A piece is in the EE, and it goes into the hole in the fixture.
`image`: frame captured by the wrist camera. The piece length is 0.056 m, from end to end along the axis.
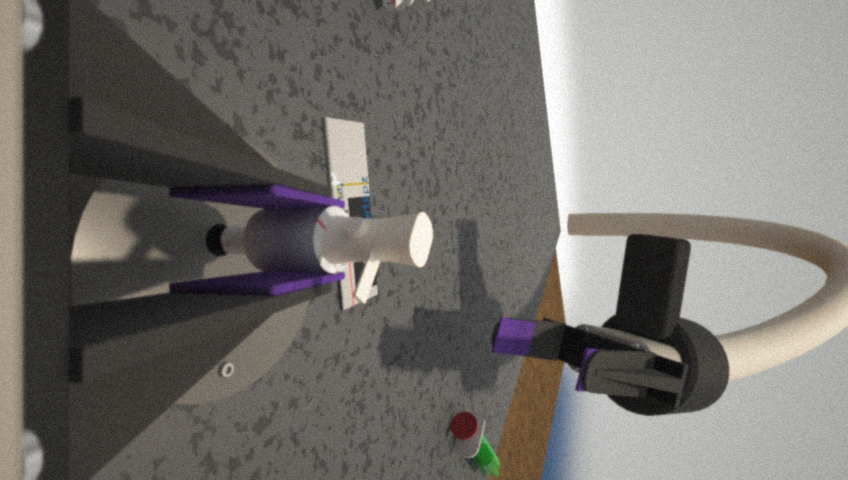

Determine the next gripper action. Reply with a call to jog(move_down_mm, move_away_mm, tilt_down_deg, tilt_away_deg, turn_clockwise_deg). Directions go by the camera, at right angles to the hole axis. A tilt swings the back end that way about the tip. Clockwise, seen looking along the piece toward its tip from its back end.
jog(0.0, 0.1, 0, -2, 0)

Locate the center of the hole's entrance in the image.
(220, 240)

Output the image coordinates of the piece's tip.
(232, 240)

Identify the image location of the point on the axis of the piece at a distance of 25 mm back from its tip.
(307, 239)

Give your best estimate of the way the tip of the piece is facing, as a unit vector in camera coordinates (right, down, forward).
[-0.90, 0.00, 0.43]

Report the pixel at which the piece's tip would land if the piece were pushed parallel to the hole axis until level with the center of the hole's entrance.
(220, 240)

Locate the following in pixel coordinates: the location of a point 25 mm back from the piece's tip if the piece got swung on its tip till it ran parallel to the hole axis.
(305, 240)
